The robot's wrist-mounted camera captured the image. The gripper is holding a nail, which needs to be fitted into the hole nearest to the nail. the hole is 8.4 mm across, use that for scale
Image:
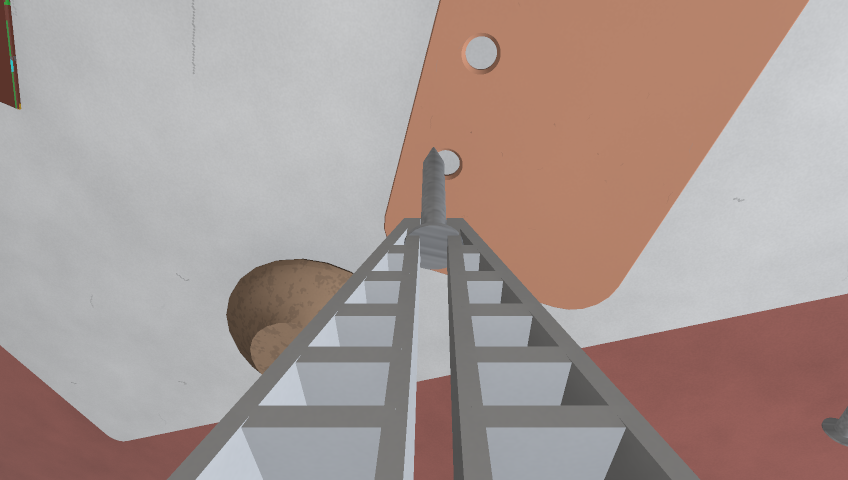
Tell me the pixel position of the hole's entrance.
(445, 164)
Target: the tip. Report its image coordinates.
(433, 148)
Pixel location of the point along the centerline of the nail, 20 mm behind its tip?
(433, 187)
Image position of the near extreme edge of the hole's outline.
(449, 151)
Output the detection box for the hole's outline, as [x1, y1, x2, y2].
[432, 151, 459, 177]
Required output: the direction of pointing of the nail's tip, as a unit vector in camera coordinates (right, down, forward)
[0.00, -0.66, 0.75]
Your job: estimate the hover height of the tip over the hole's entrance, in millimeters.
2 mm
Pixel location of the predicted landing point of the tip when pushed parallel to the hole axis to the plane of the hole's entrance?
(434, 146)
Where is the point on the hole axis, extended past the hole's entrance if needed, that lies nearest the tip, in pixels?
(445, 166)
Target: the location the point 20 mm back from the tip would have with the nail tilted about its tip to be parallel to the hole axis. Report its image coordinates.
(424, 175)
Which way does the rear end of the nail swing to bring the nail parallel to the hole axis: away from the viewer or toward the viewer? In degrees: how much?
toward, 8°
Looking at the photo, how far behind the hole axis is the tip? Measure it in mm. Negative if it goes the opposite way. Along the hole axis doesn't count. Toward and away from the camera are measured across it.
-4
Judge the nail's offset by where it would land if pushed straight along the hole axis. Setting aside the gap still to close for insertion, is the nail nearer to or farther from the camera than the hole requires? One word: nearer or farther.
nearer
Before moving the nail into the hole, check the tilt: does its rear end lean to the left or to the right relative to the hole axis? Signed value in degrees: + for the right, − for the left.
9
